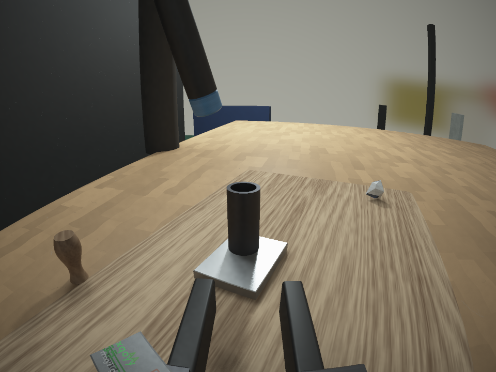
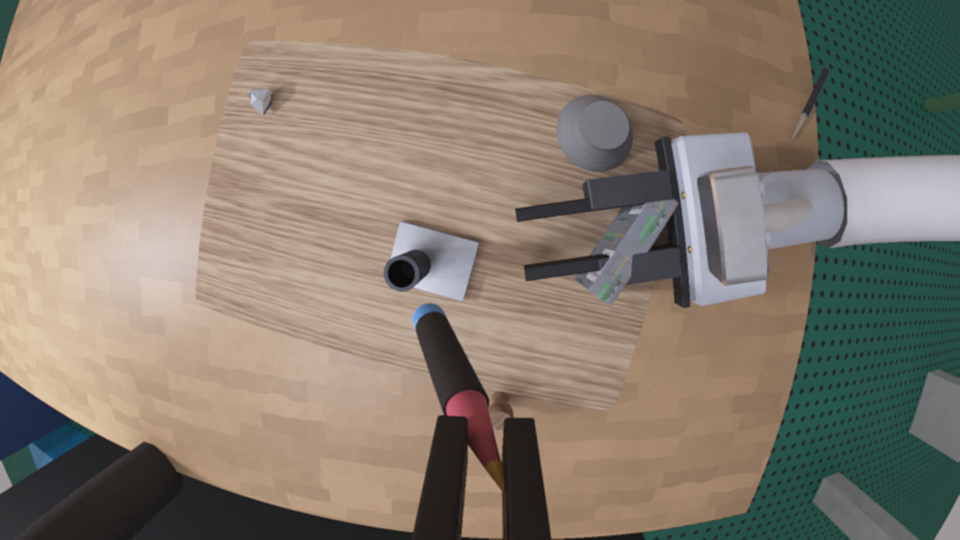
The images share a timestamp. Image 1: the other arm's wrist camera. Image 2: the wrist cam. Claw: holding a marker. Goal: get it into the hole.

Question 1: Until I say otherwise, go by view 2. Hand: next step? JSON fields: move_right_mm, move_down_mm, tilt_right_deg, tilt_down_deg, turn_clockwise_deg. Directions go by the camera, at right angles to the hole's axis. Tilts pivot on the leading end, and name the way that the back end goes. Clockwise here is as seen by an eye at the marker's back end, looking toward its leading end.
{"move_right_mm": -24.0, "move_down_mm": -13.5, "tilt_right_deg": -18, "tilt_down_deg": -11, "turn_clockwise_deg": 0}

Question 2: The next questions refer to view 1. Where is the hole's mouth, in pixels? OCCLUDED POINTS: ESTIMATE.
(243, 187)

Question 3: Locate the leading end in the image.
(208, 111)

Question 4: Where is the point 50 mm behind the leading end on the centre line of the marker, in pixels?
(177, 19)

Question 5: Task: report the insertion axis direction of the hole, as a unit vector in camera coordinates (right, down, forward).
[0.00, 0.94, 0.34]

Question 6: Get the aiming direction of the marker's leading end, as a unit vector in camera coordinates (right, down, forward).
[0.25, 0.78, 0.57]

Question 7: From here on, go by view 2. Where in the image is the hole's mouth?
(401, 273)

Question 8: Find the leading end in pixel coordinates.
(428, 317)

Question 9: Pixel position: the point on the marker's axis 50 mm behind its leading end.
(453, 376)

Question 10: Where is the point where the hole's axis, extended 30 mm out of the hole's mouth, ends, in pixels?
(388, 281)

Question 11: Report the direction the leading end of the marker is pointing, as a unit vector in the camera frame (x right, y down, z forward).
[-0.29, -0.31, 0.90]

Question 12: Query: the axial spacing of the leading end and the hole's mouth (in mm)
50 mm

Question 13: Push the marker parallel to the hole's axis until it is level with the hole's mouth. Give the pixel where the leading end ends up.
(441, 296)

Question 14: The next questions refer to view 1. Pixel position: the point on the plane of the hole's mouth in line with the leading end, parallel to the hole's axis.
(212, 200)

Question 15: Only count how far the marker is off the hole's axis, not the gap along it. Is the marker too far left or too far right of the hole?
left

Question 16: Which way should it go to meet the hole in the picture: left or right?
Right

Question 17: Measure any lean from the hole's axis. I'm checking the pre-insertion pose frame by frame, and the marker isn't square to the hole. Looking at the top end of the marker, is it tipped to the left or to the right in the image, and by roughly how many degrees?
To the left, about 16°

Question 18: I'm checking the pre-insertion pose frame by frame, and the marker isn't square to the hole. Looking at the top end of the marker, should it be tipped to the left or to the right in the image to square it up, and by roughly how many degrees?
To the right, about 16°
